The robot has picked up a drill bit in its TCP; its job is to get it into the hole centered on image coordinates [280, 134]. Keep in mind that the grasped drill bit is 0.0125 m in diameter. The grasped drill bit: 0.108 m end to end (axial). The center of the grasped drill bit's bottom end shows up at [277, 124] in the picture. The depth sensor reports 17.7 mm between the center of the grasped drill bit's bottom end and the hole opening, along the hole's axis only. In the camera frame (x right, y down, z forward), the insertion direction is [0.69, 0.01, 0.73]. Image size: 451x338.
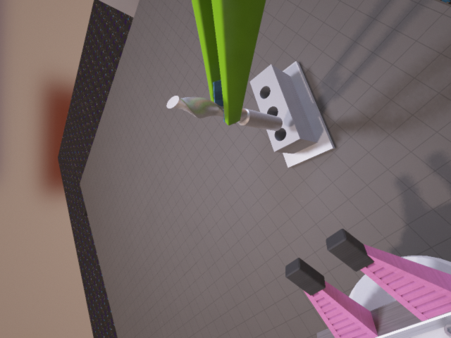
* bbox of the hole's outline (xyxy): [274, 127, 286, 141]
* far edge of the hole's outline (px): [274, 132]
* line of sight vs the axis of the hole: 31.1°
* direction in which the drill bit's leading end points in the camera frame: [0.70, -0.03, 0.72]
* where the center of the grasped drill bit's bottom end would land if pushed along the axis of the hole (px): [286, 126]
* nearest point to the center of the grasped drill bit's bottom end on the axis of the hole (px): [270, 132]
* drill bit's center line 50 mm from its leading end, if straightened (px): [241, 113]

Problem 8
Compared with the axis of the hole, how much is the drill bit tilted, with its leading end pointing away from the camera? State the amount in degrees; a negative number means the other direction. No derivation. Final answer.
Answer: 0.0

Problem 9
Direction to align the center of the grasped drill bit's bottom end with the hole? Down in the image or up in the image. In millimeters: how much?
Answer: down, 8.4 mm

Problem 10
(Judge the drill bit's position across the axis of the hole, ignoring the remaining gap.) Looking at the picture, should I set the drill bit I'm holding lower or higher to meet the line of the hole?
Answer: lower

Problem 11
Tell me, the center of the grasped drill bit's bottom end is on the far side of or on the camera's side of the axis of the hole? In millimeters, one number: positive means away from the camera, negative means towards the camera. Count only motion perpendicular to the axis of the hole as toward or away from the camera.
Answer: -4.4

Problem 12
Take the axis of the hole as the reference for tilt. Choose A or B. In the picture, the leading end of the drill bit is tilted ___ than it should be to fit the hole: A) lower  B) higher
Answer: B
